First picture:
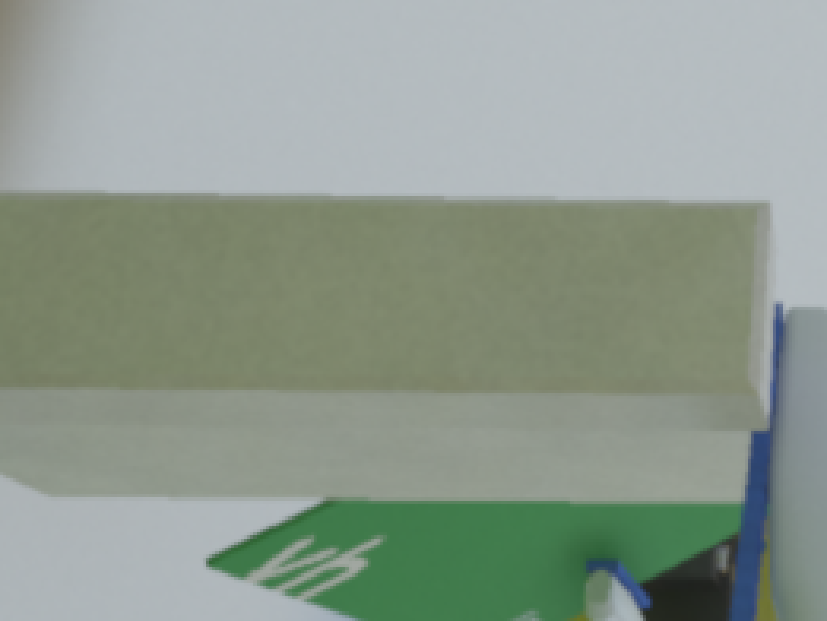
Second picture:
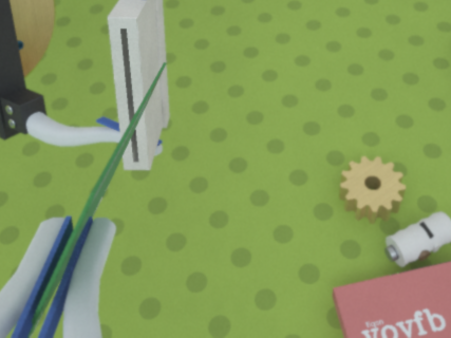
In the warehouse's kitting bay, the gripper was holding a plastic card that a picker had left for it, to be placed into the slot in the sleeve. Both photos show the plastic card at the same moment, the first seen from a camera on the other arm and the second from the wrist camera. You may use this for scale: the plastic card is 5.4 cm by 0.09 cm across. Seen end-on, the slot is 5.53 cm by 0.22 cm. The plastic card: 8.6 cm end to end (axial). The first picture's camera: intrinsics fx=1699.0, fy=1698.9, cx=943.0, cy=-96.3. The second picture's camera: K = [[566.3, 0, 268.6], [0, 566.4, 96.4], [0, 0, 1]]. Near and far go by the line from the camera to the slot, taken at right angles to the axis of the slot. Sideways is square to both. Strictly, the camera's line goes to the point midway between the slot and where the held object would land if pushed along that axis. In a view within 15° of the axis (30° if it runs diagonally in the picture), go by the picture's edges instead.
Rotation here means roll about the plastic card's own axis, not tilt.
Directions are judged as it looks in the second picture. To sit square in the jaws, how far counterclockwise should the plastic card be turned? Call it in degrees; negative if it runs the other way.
26
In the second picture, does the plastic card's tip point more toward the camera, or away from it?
Away
